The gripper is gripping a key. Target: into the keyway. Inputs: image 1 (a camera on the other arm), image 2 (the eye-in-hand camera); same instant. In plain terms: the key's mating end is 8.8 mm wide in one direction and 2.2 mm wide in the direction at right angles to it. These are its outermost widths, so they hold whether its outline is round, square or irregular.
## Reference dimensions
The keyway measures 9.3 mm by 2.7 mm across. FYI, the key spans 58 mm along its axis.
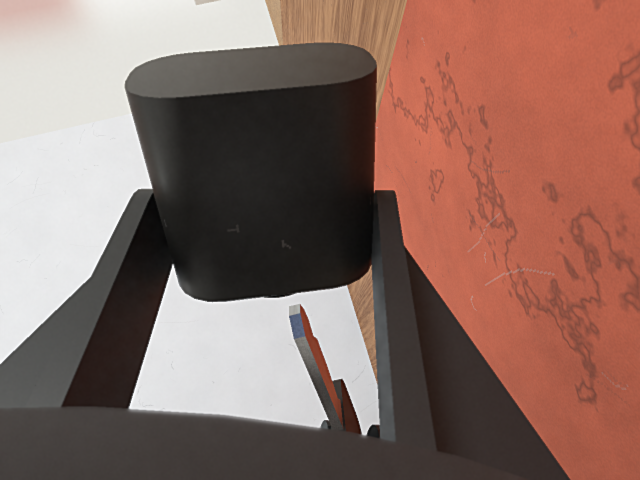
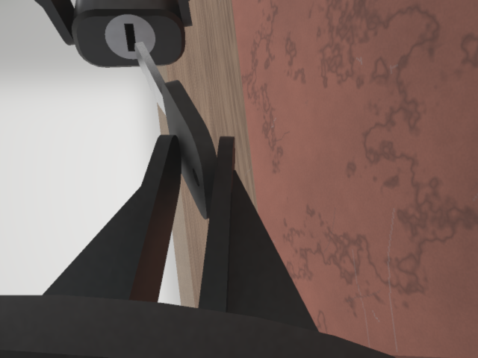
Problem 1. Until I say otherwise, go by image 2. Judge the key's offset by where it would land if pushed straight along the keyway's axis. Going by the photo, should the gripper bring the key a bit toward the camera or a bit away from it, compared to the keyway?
A bit away from the camera, 1.2 mm.
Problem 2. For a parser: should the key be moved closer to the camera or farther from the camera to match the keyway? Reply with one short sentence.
It should be moved farther from the camera.
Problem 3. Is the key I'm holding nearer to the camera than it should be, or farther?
It's nearer than it should be.
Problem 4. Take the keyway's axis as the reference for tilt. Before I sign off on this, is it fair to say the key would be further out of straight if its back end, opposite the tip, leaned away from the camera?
No
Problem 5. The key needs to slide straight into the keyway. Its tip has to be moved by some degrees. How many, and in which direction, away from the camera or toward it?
4 degrees, toward the camera.
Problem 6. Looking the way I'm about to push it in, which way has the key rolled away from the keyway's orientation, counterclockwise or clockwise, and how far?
Counterclockwise, 4°.
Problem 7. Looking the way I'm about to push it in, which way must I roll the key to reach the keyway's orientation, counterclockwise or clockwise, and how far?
Clockwise, 4°.
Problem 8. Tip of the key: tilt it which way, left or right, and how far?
12° to the right
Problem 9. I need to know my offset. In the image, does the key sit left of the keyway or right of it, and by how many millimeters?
Right of it, 2.3 mm
